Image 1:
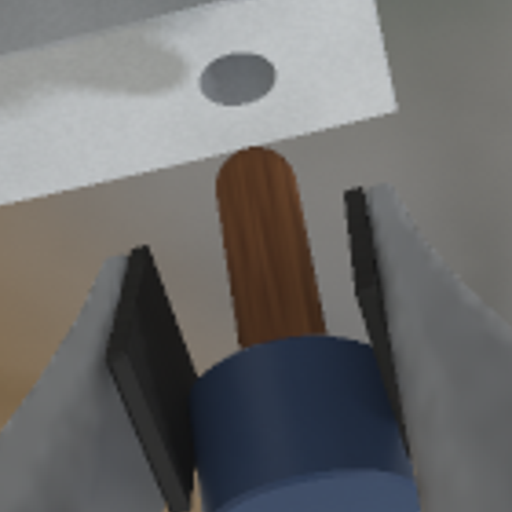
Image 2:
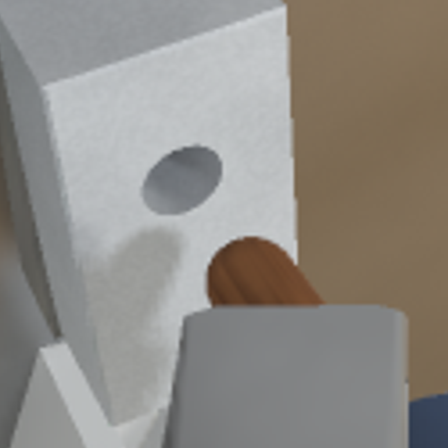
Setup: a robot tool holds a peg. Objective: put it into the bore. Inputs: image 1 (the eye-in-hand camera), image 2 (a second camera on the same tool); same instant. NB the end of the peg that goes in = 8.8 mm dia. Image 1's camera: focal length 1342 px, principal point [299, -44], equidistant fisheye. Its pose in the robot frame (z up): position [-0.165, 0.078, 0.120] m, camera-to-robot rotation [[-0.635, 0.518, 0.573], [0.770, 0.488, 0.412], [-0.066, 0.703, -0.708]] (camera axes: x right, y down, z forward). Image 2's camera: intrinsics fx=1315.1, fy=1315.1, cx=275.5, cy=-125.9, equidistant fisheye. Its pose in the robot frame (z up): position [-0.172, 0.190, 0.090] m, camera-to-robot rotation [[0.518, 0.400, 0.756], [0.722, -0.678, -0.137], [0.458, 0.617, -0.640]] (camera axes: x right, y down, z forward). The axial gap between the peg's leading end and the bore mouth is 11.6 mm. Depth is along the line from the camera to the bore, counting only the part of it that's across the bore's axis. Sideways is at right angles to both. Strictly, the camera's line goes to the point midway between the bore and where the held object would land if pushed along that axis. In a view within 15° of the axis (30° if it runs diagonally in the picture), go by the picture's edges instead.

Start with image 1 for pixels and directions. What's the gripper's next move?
It's lined up and straight, so push it straight in.
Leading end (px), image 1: [250, 156]
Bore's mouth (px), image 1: [237, 79]
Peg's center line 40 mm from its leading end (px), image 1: [309, 484]
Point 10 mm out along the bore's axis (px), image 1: [249, 145]
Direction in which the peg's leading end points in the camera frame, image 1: [-0.16, -0.66, 0.73]
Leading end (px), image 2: [231, 253]
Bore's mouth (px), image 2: [182, 181]
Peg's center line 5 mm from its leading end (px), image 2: [255, 287]
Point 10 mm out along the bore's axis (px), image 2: [225, 242]
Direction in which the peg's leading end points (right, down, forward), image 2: [-0.46, -0.43, 0.78]
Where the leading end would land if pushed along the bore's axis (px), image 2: [182, 181]
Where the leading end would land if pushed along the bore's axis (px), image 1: [237, 79]
